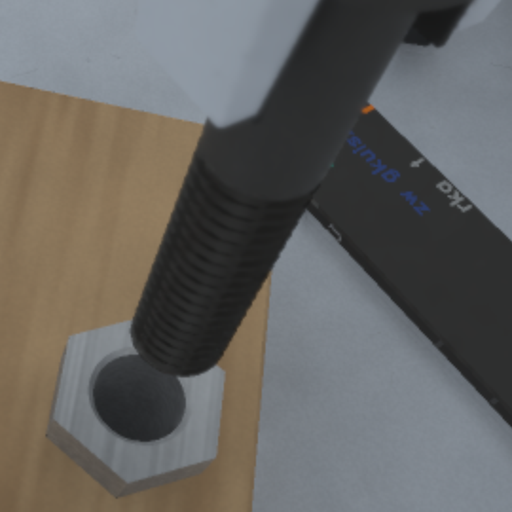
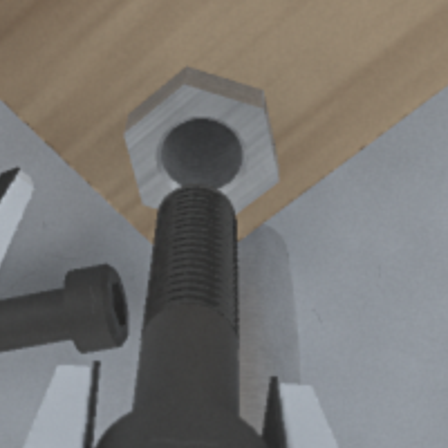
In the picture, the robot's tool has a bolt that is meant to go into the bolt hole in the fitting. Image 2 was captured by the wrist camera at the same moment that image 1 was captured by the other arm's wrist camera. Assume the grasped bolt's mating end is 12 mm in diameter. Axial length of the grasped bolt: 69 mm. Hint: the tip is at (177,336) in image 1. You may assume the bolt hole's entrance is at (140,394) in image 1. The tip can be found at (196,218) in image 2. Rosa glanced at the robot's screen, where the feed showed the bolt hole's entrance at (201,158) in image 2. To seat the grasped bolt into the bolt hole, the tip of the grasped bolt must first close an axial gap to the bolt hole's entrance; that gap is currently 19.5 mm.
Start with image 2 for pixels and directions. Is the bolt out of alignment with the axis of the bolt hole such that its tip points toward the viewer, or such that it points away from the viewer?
Away

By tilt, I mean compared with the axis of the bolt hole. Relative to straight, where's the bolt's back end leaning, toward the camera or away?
It's leaning toward the camera.

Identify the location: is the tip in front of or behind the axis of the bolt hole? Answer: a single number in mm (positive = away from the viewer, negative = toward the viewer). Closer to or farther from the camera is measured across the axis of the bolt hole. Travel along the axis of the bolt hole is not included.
0.0

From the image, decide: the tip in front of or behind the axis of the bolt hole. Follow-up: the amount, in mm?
0.0 mm

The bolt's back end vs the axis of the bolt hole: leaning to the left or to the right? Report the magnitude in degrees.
Right, 1 degree
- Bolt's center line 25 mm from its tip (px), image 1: (233,214)
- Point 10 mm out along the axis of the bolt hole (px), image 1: (158,367)
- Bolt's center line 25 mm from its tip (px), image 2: (192,304)
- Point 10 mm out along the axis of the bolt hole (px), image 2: (199,187)
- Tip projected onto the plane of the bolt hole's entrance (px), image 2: (201,157)
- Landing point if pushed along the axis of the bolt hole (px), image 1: (140,394)

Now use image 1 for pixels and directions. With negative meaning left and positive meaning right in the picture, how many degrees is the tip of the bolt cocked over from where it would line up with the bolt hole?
2°

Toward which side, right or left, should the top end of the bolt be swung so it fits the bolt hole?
right
